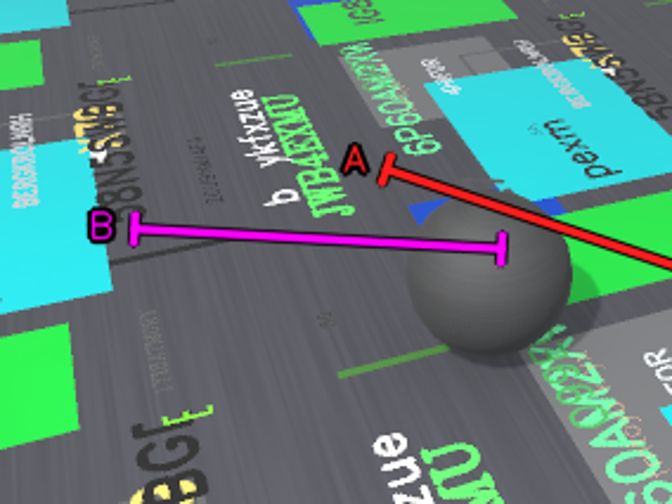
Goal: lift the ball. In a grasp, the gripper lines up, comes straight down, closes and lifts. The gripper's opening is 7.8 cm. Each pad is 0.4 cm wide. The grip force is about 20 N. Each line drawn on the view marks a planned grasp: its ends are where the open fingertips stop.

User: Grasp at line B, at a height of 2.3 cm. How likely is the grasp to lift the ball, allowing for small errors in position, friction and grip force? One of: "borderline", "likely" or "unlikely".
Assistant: unlikely
